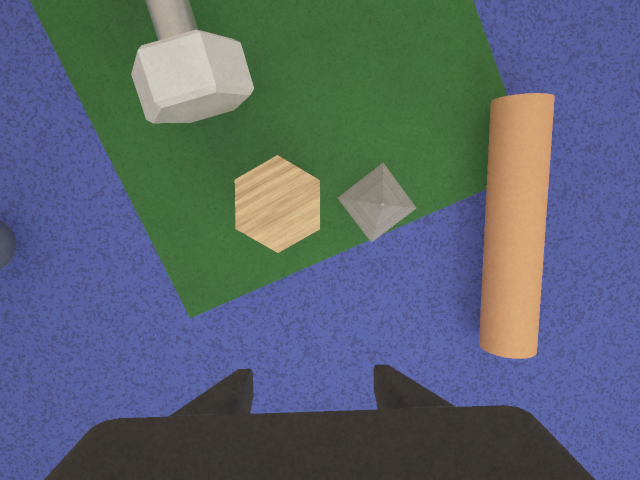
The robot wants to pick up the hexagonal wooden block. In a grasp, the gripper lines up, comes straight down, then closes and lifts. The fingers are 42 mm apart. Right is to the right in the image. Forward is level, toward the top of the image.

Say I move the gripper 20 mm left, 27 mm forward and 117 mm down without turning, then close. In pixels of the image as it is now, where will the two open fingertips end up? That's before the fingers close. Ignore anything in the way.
[247, 252] and [314, 250]

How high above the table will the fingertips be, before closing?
35 mm

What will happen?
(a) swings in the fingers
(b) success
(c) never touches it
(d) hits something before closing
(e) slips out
e

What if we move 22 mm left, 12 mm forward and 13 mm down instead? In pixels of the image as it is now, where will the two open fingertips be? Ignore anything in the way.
[197, 335] and [309, 331]

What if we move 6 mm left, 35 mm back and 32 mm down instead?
[251, 422] and [346, 419]

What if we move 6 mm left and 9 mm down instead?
[239, 371] and [353, 367]

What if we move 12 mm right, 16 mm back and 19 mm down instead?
[291, 397] and [395, 393]

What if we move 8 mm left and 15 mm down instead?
[236, 363] and [345, 360]

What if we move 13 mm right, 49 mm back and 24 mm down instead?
[295, 463] and [393, 460]

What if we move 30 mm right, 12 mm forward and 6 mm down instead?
[337, 343] and [453, 339]
